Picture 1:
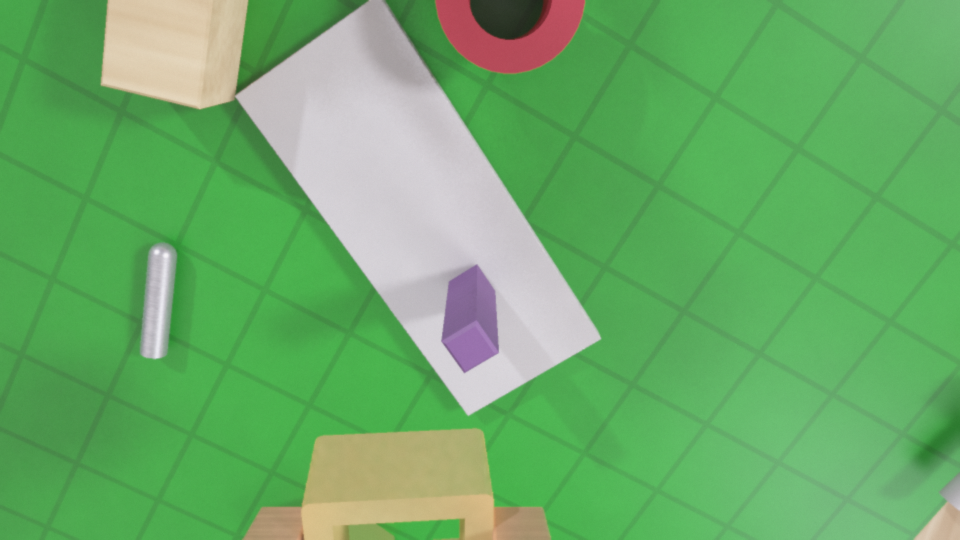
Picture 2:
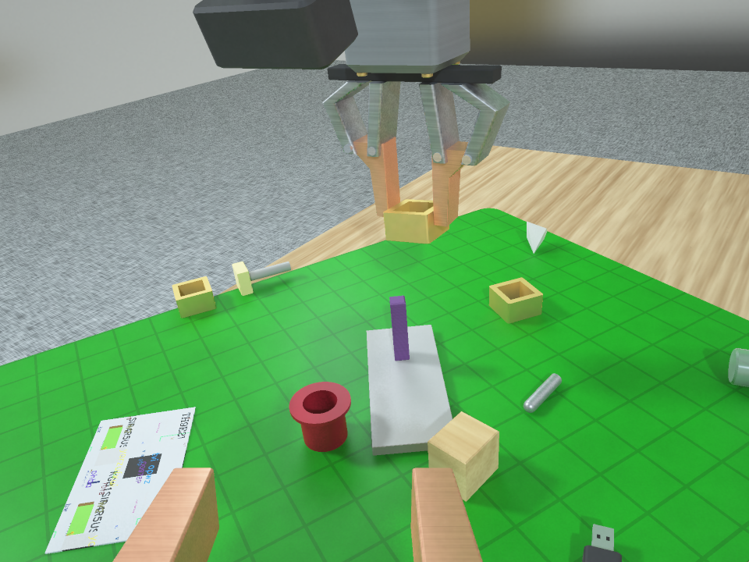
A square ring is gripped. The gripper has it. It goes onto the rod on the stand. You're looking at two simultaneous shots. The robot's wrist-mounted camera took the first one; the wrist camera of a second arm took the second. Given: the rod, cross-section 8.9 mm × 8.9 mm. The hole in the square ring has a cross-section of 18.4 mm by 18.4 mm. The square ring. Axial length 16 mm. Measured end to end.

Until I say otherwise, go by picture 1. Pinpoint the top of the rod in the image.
(470, 348)
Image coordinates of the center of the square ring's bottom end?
(403, 498)
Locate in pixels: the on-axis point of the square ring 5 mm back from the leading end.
(402, 519)
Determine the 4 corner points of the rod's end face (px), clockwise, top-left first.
(445, 343), (475, 326), (494, 353), (465, 370)
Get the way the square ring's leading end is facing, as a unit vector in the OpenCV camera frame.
[-0.08, -0.39, 0.92]
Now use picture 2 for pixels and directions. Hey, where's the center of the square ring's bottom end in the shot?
(418, 234)
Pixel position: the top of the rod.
(397, 299)
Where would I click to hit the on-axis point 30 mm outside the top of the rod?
(393, 252)
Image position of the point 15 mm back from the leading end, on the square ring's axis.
(415, 208)
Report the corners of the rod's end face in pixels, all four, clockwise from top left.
(390, 296), (403, 295), (404, 302), (391, 303)
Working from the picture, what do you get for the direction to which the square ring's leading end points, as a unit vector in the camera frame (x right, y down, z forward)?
[0.11, 0.92, 0.38]
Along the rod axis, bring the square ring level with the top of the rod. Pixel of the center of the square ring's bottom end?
(421, 295)
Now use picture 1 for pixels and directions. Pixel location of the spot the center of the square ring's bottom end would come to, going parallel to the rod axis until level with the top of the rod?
(421, 389)
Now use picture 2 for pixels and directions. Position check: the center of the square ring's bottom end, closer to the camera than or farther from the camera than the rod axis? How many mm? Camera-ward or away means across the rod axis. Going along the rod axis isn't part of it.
Farther, 3.1 mm
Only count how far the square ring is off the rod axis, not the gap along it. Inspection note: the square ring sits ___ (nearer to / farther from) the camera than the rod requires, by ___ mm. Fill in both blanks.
Farther from, 3.1 mm
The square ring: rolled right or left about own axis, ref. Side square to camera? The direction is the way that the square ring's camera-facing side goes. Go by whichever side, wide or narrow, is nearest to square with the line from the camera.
Left
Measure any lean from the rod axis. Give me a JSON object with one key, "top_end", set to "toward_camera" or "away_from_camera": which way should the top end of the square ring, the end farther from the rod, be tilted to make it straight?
{"top_end": "toward_camera"}
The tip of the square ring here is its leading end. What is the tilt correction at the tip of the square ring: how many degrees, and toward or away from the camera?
7° away from the camera
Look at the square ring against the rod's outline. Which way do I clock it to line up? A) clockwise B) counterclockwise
B
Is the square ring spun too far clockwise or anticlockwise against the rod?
clockwise
